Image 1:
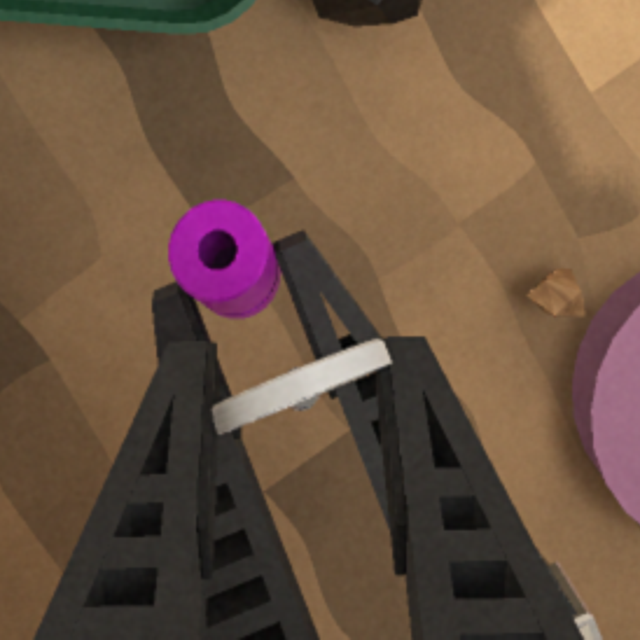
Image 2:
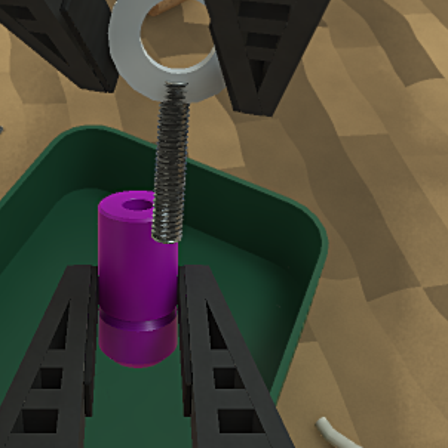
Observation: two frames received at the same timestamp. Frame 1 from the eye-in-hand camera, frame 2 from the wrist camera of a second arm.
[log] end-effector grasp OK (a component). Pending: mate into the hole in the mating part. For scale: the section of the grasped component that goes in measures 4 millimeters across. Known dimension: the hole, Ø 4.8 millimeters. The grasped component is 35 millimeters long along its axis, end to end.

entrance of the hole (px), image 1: (217,249)
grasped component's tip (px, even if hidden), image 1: (300,392)
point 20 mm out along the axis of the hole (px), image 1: (194,222)
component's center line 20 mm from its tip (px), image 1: (300,387)
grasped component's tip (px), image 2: (166,237)
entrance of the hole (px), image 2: (137,204)
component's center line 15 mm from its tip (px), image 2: (173,125)
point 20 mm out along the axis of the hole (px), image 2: (137,76)
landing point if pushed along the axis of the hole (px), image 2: (166,259)
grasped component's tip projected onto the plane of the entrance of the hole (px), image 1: (302,393)
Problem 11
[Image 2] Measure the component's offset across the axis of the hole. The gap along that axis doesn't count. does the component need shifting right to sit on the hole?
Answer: no
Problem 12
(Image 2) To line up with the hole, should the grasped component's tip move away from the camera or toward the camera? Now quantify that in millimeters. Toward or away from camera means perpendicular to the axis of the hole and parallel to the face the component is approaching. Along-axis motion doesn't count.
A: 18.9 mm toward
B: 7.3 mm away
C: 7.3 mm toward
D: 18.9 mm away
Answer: D
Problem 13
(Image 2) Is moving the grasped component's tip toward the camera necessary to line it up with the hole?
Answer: no
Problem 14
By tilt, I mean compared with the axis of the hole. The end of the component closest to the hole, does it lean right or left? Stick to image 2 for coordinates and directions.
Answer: It leans left.
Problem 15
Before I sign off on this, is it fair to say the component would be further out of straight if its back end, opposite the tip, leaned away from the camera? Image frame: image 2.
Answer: No
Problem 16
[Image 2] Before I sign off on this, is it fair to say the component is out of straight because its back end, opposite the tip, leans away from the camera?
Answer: No
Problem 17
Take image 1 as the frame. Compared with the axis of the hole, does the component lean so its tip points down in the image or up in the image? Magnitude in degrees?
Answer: 0.7 degrees up
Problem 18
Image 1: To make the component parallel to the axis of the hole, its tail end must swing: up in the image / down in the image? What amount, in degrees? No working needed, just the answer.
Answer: 0.7 degrees up
